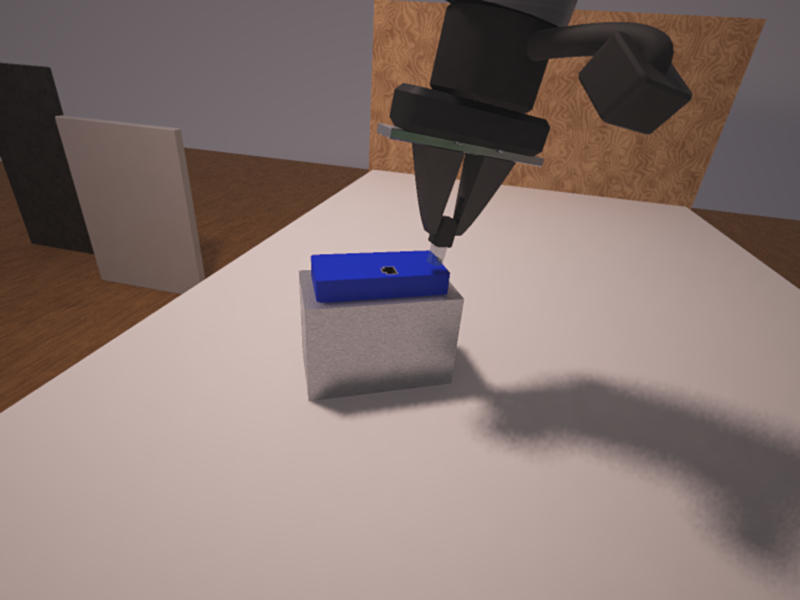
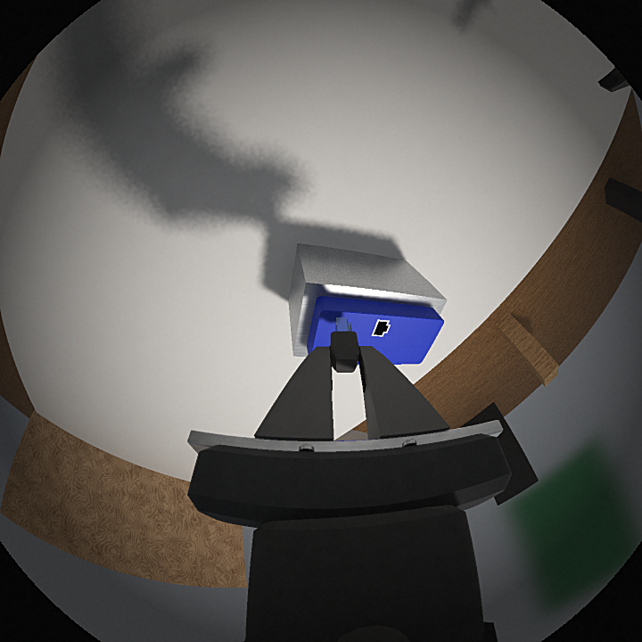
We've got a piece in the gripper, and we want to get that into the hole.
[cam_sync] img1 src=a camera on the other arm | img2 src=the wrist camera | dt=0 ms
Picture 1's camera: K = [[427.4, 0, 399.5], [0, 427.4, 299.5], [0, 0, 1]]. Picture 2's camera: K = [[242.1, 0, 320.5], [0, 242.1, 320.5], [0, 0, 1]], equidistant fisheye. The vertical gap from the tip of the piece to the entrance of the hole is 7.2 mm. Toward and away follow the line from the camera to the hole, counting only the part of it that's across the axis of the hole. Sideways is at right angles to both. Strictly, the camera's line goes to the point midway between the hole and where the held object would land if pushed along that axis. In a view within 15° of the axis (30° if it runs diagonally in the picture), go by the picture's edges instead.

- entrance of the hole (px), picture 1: [390, 270]
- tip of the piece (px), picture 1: [434, 262]
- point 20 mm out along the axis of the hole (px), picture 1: [391, 245]
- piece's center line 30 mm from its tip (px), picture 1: [445, 224]
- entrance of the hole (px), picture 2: [380, 328]
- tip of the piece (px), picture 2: [341, 325]
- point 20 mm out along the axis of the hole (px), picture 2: [390, 347]
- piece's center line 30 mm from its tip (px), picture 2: [345, 359]
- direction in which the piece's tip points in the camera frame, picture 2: [0.00, -0.58, 0.82]
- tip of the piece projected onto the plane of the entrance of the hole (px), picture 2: [338, 318]
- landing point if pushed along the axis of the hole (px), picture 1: [433, 271]
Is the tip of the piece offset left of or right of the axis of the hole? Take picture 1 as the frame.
right
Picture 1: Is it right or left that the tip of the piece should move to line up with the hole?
left
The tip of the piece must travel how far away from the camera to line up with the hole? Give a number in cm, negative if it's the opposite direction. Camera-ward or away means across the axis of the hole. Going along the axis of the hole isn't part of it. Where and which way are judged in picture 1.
-0.45
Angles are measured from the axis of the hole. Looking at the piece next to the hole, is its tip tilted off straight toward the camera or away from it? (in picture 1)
Its tip is tilted off toward the camera.
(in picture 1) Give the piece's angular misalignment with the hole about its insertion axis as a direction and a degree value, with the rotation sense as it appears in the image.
anticlockwise 11 deg
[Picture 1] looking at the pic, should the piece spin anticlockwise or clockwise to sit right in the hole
clockwise
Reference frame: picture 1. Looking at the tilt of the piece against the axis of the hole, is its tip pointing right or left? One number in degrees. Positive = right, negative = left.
-8
